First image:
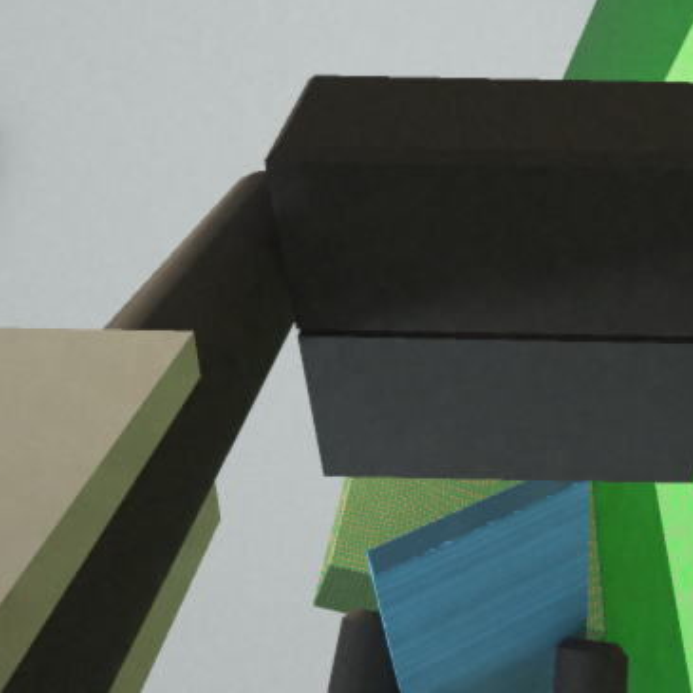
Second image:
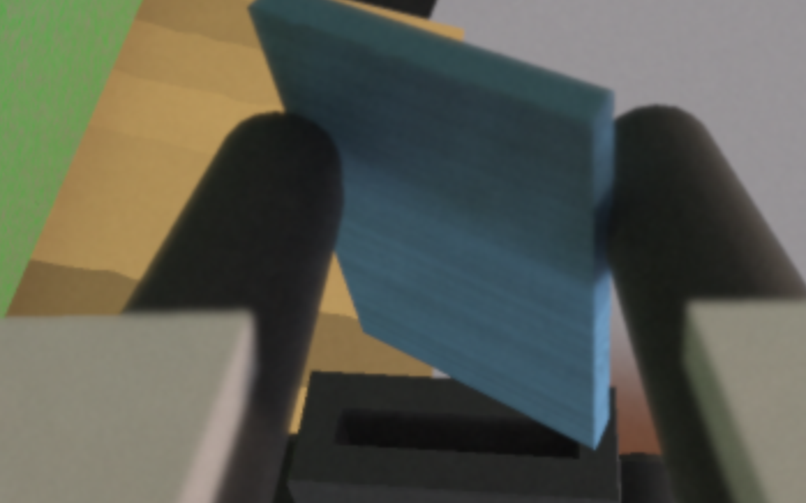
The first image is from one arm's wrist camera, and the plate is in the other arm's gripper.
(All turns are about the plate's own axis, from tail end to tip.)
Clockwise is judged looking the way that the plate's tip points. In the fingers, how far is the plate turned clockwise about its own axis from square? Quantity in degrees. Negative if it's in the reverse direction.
30

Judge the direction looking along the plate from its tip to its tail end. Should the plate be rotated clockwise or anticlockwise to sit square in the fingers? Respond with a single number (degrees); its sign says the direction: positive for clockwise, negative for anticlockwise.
30

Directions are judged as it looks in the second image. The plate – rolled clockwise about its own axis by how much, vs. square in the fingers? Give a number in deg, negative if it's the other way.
30

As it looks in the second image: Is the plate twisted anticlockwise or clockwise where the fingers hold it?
Clockwise
